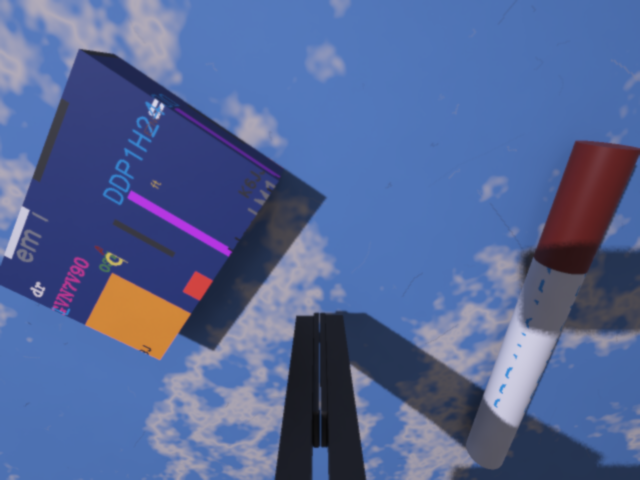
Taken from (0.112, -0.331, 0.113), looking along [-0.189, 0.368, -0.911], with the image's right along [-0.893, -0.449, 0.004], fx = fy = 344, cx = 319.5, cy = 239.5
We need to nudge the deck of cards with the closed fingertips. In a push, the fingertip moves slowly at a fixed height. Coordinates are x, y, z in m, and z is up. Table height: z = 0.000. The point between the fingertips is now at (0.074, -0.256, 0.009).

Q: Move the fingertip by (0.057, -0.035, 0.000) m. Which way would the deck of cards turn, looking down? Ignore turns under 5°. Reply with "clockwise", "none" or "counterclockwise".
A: counterclockwise

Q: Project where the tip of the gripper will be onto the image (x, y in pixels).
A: (206, 179)

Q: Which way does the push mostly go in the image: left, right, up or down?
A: up

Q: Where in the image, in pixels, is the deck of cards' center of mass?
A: (140, 225)

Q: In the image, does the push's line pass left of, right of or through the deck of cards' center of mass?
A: Right of it
